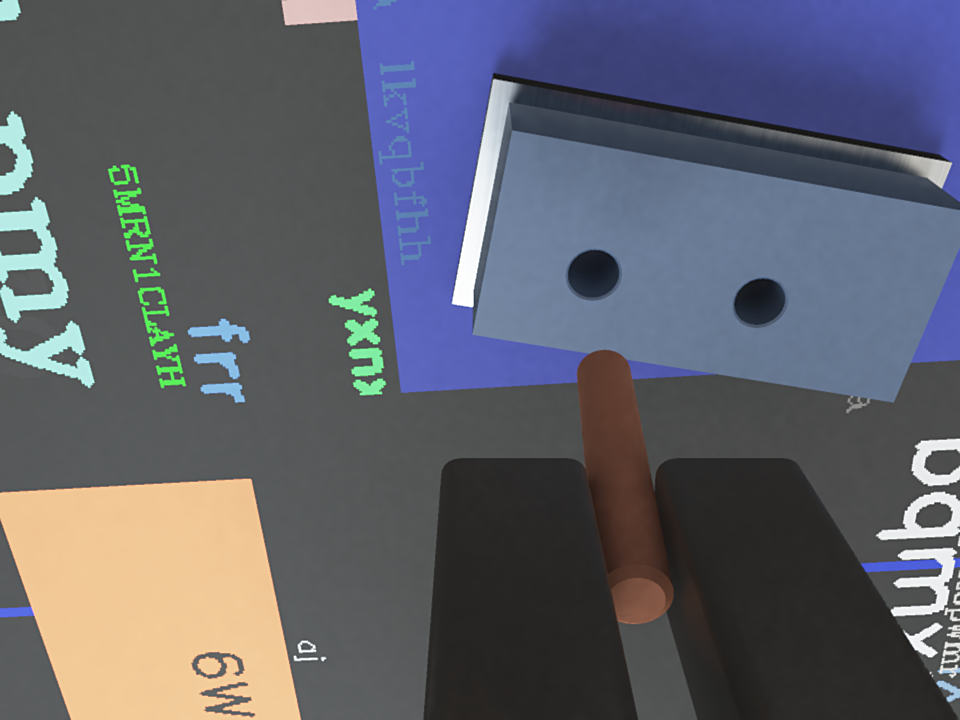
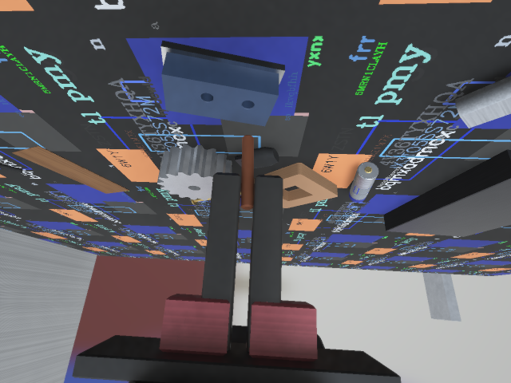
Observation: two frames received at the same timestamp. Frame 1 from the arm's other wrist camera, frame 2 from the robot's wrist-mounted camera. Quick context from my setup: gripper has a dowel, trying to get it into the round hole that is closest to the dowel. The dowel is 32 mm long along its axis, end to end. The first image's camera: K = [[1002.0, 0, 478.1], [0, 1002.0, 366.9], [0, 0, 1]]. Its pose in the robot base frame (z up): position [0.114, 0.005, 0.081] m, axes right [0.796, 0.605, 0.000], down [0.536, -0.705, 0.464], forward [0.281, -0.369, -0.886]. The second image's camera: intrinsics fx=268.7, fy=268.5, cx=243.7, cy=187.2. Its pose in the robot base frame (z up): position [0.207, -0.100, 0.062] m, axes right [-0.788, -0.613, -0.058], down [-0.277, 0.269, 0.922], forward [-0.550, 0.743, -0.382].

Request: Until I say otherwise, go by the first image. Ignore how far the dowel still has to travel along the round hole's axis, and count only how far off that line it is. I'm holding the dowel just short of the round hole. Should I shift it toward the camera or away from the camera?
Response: I should shift it toward the camera.
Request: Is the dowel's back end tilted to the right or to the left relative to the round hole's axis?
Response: Left
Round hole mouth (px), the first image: [593, 274]
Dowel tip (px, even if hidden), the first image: [603, 370]
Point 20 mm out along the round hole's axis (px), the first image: [616, 359]
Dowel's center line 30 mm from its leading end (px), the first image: [633, 583]
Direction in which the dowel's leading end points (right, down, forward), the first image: [0.04, -0.47, 0.88]
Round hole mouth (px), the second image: [248, 105]
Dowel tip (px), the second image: [247, 137]
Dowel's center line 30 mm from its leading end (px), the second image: [247, 204]
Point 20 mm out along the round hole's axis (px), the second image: [245, 142]
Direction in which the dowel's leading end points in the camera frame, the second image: [0.01, -0.92, 0.39]
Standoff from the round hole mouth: 19 mm
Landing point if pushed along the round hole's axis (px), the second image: [250, 102]
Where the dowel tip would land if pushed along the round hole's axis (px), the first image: [584, 291]
